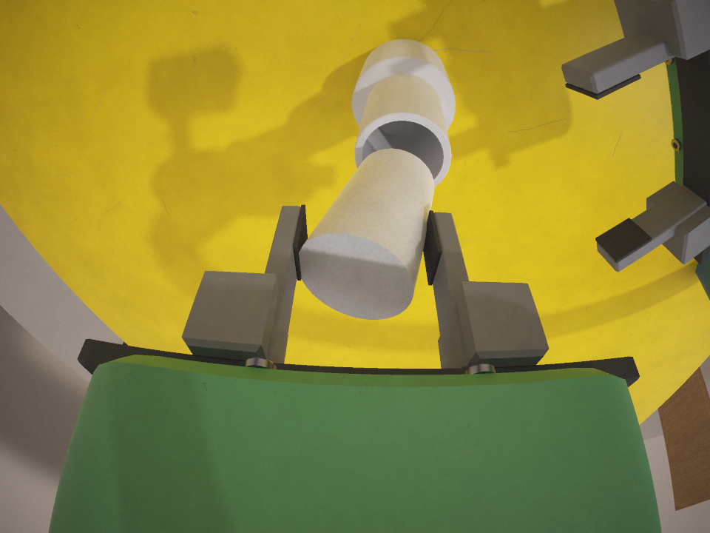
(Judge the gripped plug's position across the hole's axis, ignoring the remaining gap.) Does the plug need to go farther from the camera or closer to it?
Closer to the camera, by 4.5 mm.
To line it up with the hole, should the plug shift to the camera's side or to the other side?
the camera's side
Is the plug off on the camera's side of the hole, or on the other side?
the other side
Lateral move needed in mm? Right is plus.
2.1 mm
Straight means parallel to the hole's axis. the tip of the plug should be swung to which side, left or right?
left
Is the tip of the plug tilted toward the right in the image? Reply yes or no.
yes
